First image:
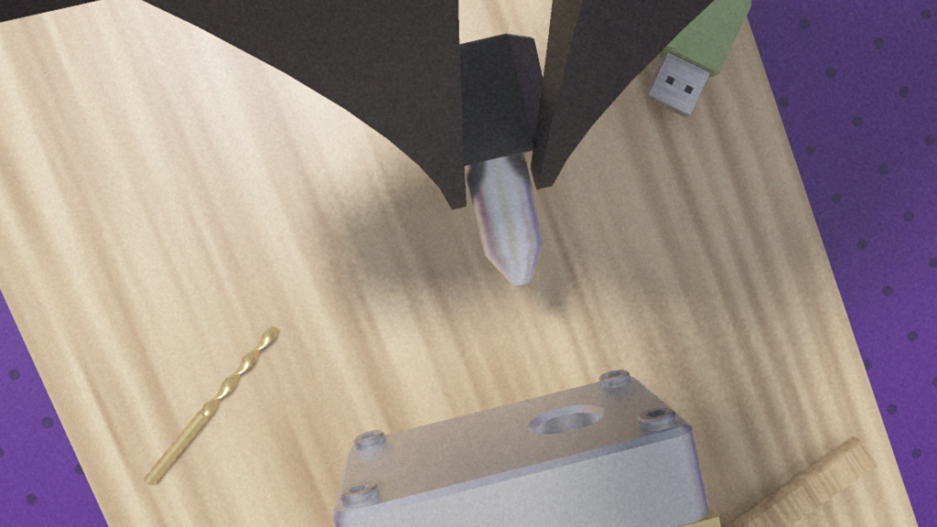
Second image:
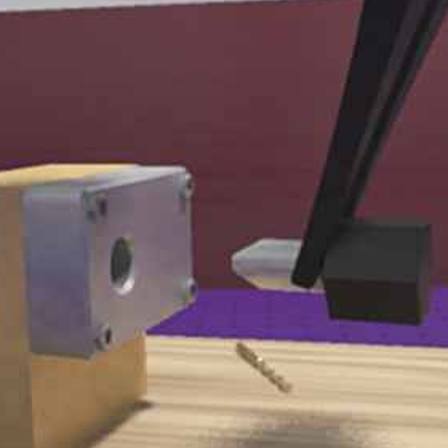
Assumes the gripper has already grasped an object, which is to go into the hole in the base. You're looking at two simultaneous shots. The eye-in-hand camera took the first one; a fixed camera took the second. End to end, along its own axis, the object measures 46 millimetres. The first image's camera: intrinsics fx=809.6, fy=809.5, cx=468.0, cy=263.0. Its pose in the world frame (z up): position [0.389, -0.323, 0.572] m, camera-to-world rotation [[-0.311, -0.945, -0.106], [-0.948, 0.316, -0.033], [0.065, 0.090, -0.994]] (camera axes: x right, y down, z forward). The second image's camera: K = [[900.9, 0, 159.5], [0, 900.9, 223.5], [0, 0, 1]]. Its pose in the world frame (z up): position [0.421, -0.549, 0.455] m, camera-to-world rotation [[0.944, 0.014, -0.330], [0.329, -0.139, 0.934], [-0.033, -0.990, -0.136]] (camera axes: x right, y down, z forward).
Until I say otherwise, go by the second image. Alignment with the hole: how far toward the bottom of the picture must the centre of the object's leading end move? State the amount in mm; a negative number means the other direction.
1.5
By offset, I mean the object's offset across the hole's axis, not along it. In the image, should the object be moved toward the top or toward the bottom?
Bottom
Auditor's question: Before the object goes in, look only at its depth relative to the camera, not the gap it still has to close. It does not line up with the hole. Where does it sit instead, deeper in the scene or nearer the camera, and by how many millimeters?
Deeper in the scene, 2.3 mm
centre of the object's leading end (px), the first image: [522, 283]
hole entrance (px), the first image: [565, 418]
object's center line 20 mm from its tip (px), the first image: [499, 183]
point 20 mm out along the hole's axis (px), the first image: [544, 323]
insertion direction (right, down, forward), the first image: [0.23, 0.97, 0.10]
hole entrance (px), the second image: [124, 263]
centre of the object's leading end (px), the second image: [234, 262]
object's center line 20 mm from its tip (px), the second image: [314, 266]
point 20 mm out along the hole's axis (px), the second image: [196, 266]
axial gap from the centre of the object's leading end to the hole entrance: 29.1 mm
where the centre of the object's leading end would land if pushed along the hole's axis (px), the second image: [128, 257]
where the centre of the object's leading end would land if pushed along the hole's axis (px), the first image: [554, 423]
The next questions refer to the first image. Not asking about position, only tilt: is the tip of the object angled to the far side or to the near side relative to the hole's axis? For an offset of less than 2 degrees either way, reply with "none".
none
